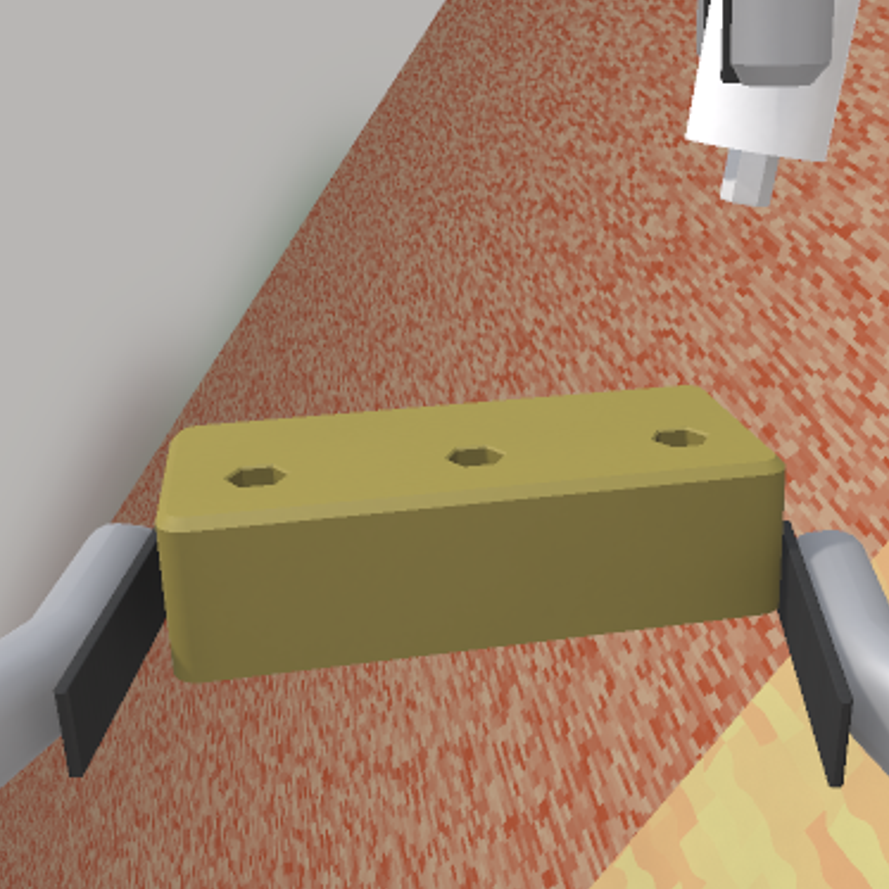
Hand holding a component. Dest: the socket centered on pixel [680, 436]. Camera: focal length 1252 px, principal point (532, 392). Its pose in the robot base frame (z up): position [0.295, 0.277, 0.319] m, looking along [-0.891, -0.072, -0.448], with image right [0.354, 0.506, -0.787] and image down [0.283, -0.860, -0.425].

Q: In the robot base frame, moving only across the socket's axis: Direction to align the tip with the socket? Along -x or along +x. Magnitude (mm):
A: +x, 2 mm
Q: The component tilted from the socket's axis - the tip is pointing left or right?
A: Left
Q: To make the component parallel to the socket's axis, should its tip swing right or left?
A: Right
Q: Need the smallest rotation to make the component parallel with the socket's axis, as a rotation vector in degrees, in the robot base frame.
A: [10, -1, 1]
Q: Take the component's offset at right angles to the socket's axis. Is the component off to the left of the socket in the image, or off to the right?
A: It's off to the right.
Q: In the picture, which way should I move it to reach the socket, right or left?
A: left
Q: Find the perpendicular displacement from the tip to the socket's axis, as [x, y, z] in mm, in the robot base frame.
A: [2.2, -4.3, 6.4]
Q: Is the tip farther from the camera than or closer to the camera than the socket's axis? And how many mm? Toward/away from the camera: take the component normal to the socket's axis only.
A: Farther, 6 mm
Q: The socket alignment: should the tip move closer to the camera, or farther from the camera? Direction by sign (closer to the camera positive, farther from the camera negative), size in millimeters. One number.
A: 6
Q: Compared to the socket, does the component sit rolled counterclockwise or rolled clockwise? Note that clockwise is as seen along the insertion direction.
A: Clockwise
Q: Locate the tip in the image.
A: (744, 202)
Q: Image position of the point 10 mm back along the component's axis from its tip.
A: (764, 100)
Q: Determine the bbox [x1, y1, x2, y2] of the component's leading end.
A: [720, 198, 767, 207]
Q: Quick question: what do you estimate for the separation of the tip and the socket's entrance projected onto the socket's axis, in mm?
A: 23 mm
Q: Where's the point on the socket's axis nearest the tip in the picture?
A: (684, 212)
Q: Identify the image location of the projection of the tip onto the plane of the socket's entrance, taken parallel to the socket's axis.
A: (736, 420)
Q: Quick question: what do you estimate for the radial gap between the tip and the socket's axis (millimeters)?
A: 8 mm
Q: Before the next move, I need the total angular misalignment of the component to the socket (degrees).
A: 10 degrees
